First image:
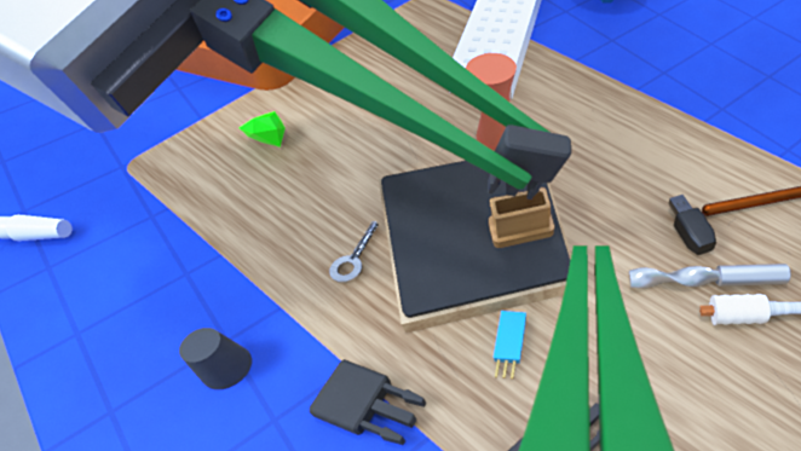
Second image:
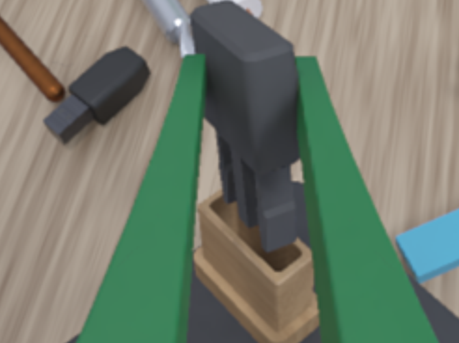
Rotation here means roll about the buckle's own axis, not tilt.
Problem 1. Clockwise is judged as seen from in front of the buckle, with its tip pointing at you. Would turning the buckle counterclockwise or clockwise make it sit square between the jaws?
Counterclockwise

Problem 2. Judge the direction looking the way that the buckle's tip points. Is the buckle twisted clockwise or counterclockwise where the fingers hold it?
Counterclockwise

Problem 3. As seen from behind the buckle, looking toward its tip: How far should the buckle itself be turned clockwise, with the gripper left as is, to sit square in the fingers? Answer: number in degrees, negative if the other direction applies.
26
